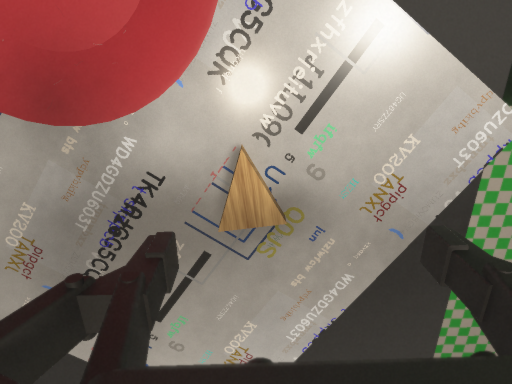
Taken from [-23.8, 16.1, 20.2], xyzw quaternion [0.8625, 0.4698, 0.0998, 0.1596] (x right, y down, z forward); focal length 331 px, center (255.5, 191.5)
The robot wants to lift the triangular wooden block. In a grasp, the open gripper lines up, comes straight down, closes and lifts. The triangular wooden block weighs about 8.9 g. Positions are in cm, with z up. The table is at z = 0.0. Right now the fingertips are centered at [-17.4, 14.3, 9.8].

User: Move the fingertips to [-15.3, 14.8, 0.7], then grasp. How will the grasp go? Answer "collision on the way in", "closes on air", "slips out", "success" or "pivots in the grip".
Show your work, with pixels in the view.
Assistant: Open fingertips: [232, 194] and [373, 191]
Their height above the table: 0.7 cm
Way in: a finger hits the triangular wooden block at [231, 209].
Answer: collision on the way in
